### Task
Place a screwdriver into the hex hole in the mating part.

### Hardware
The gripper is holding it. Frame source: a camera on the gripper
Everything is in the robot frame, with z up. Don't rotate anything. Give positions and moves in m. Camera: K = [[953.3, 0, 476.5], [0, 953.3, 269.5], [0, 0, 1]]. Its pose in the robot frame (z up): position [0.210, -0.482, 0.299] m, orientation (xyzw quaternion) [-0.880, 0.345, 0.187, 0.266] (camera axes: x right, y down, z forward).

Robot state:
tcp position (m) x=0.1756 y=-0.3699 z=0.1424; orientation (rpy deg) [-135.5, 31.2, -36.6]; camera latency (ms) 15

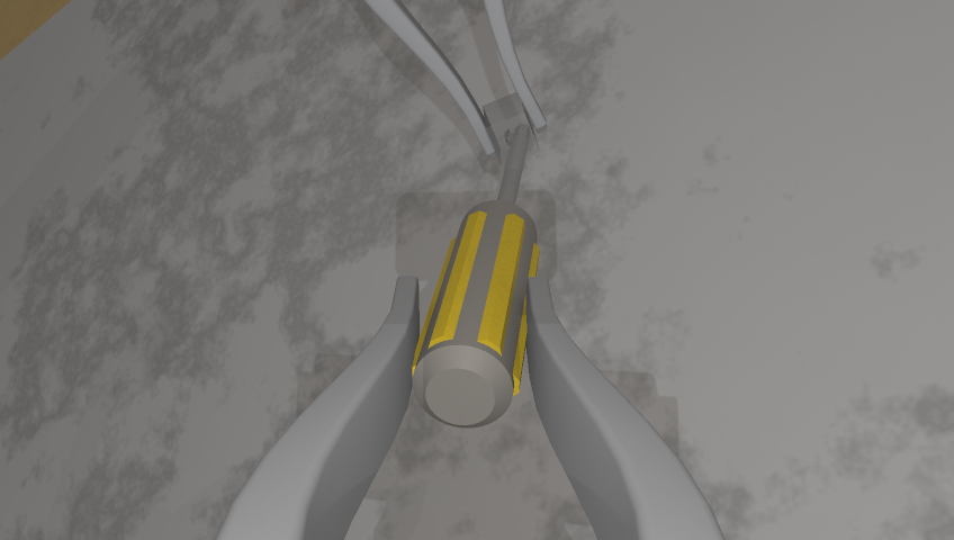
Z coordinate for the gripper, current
0.1424 m
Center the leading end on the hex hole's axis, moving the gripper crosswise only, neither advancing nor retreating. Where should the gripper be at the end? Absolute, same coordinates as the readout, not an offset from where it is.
x=0.1679 y=-0.3719 z=0.1372
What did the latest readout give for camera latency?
15 ms
